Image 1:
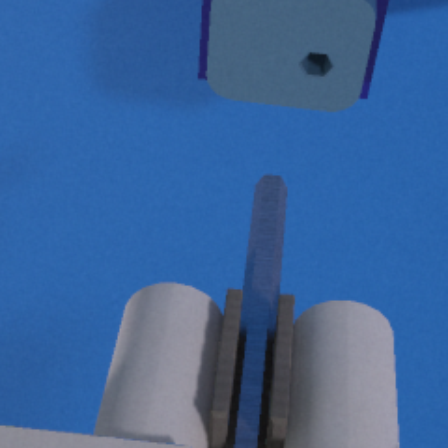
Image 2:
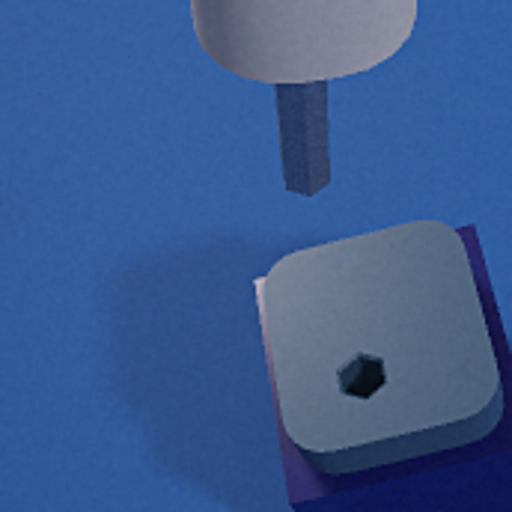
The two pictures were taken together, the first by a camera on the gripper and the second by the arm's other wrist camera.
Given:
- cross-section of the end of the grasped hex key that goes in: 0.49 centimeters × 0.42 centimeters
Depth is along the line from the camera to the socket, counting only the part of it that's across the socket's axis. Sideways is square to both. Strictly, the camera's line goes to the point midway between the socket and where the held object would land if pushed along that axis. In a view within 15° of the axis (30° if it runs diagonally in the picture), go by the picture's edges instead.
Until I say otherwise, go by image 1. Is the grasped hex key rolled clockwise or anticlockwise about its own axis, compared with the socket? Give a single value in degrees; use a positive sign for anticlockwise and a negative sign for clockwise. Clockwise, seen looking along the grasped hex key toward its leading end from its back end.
+2
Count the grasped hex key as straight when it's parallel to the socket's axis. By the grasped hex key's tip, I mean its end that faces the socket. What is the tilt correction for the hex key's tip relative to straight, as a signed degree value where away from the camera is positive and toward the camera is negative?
-11°
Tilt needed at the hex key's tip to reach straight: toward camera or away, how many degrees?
Toward, 11°
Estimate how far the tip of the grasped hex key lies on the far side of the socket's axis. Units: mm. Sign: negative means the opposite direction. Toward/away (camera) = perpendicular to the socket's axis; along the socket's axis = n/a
-1.9
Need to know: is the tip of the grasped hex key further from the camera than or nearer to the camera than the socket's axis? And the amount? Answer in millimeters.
Nearer, 1.9 mm
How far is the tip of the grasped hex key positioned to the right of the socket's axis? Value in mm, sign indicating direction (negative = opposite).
-5.2
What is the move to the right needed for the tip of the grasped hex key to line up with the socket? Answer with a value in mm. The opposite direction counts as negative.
+5.2
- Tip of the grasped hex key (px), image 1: (271, 185)
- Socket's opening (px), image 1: (316, 66)
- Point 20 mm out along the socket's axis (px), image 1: (309, 146)
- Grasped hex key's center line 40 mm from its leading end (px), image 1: (252, 374)
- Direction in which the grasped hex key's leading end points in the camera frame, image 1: [0.11, -0.62, 0.78]
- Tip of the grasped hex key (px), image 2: (306, 177)
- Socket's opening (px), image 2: (361, 375)
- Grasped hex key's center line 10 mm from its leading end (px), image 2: (301, 108)
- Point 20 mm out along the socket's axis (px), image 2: (323, 289)
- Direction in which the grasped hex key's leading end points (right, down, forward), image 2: [-0.03, 0.62, 0.79]
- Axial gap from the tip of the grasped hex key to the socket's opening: 31.5 mm
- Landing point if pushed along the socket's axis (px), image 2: (368, 333)
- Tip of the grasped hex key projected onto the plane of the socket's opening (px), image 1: (287, 54)
